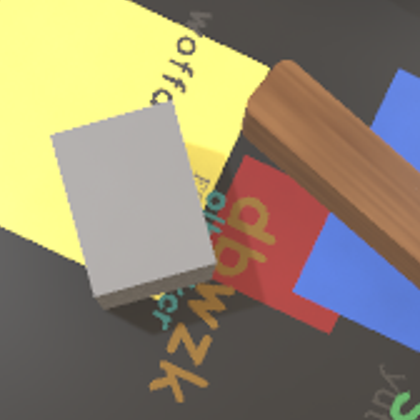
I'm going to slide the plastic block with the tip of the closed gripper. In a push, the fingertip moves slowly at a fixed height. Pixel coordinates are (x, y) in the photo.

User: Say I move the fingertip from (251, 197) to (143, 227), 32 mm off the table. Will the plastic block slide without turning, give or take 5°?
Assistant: No
